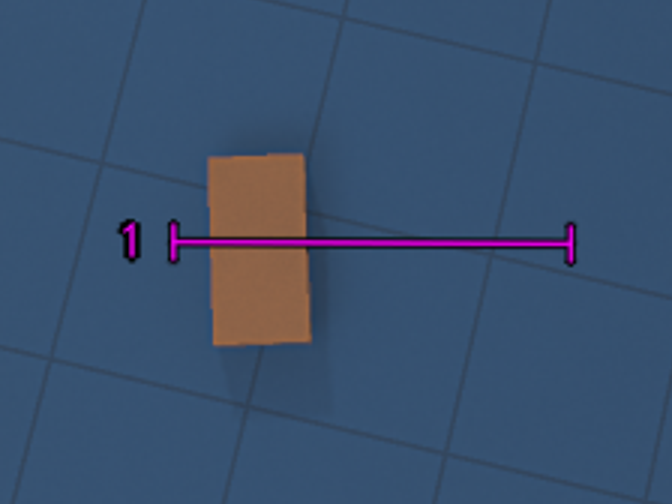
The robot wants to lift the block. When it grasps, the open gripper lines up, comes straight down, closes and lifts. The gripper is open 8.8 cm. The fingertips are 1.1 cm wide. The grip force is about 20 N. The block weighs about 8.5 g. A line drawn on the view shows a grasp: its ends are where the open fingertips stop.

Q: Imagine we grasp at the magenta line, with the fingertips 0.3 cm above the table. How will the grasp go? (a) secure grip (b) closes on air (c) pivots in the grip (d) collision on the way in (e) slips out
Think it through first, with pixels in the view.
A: Open fingertips: (173, 241) and (570, 244)
Way in: clear.
The fingers overlap it by 0.8 cm from their tips.
Width at the pads: 2.0 cm
Once gripped, the pads press on it head-on.
Weight: about 8.5 g
Center of mass: (260, 250), 0.2 cm horizontally from the middle of where it's gripped
The pads can hold that.
Answer: a
